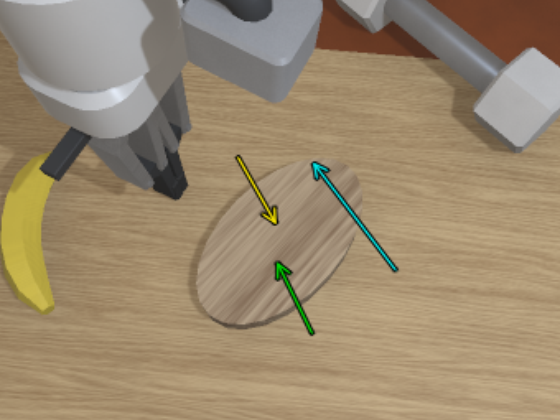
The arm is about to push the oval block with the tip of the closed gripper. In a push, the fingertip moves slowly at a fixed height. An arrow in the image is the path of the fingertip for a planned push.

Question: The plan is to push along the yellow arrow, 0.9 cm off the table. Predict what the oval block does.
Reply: It slides along with almost no turn.
